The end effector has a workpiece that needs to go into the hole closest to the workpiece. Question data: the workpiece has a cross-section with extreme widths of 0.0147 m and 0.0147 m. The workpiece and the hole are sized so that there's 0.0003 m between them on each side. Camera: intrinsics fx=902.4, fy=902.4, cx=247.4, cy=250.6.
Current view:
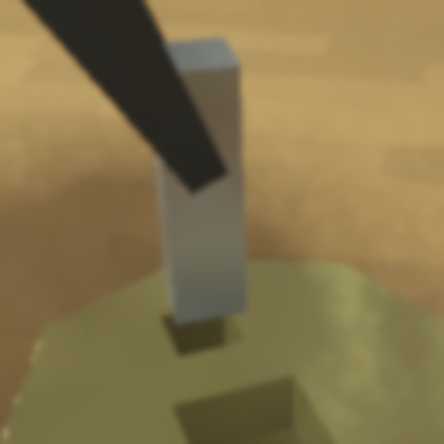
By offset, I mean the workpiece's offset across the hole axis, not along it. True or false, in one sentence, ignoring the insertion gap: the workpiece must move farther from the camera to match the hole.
True, it must move farther from the camera.
